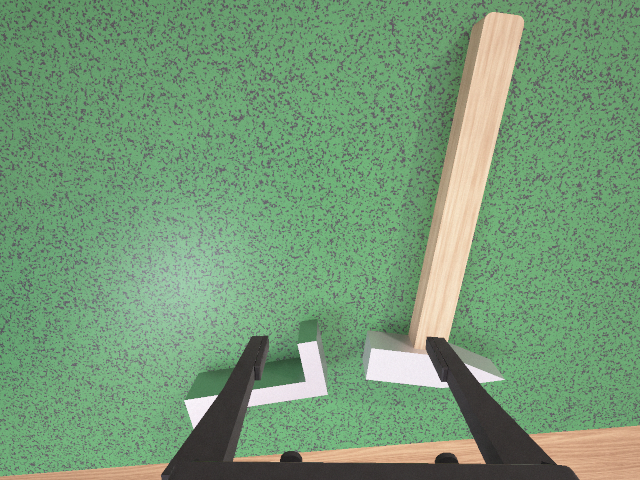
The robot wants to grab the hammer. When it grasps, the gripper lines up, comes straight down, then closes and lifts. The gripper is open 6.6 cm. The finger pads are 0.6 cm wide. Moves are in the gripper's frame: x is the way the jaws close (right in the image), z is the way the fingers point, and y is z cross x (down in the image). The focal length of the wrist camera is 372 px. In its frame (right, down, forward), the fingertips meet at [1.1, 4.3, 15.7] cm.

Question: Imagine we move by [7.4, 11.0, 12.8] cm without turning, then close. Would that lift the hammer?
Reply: No.
